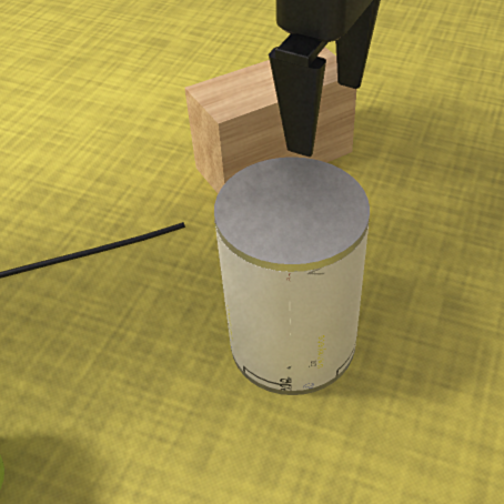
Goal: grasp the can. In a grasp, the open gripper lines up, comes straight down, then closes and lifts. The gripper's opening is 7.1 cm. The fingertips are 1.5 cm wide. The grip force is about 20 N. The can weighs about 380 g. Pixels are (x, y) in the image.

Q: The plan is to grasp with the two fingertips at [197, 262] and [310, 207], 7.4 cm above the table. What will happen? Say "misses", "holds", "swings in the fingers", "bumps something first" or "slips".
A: bumps something first
